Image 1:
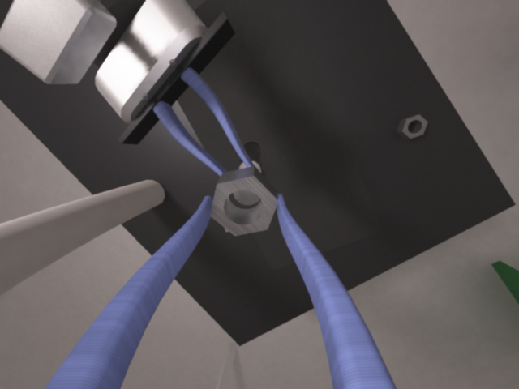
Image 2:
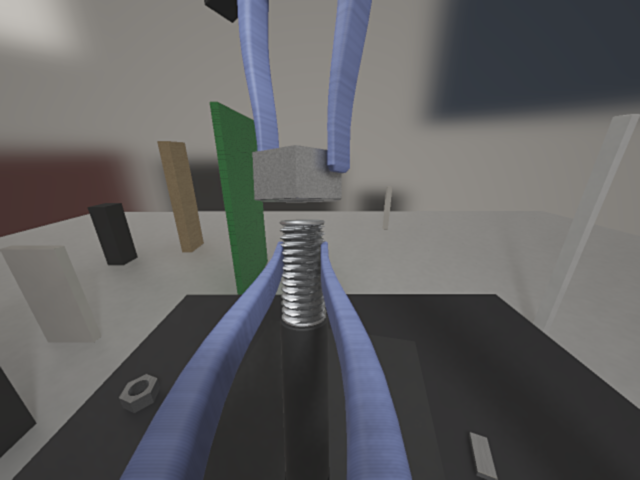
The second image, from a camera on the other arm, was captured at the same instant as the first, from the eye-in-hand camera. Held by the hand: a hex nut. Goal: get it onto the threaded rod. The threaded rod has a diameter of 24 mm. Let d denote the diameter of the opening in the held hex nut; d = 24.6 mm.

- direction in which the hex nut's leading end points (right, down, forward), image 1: [-0.02, -0.42, 0.91]
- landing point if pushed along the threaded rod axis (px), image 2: (300, 220)
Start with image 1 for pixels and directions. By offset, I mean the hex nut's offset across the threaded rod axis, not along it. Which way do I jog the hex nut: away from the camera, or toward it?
away
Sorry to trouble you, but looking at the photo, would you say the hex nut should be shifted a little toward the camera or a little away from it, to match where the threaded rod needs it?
away
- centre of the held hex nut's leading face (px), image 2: (299, 200)
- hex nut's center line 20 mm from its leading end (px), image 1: (243, 207)
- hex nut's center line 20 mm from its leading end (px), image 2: (298, 158)
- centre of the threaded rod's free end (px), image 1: (248, 192)
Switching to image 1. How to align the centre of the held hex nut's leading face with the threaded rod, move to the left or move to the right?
right
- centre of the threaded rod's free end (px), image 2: (302, 220)
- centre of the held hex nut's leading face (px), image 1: (245, 194)
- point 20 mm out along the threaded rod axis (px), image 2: (301, 180)
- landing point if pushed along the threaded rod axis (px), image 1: (245, 189)
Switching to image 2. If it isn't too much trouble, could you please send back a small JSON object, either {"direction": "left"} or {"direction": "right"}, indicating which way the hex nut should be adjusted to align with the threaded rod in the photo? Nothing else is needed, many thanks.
{"direction": "right"}
